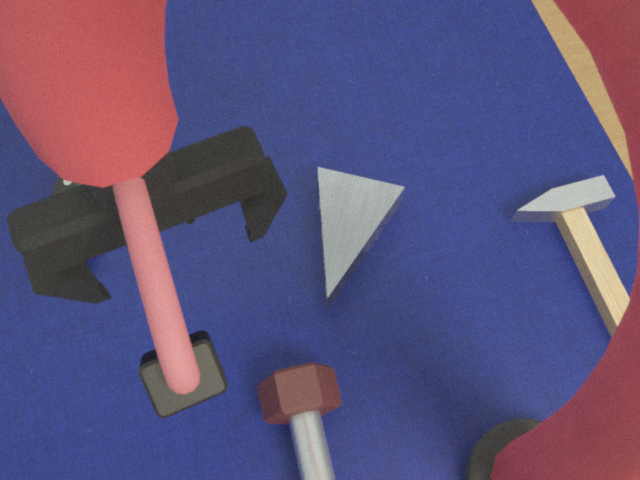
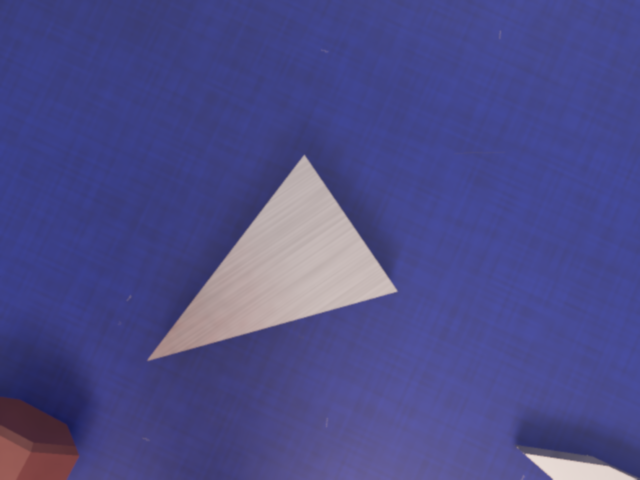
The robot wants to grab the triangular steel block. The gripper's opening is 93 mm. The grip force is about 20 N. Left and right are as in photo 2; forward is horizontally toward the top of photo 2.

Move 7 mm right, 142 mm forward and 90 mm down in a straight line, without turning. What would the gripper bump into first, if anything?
Nothing
